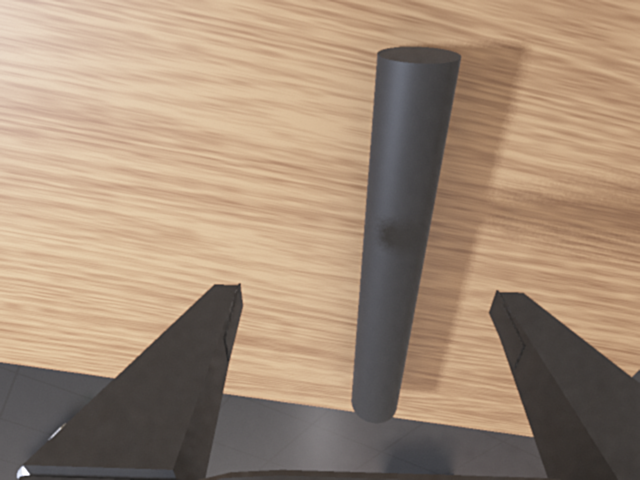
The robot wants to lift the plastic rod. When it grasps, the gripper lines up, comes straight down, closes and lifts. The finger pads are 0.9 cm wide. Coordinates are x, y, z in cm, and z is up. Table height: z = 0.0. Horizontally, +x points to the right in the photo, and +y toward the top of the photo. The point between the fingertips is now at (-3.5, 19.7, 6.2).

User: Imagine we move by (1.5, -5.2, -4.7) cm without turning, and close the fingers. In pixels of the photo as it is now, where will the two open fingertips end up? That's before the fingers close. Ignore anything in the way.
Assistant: (304, 309) and (465, 314)

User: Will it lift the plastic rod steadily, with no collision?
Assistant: Yes
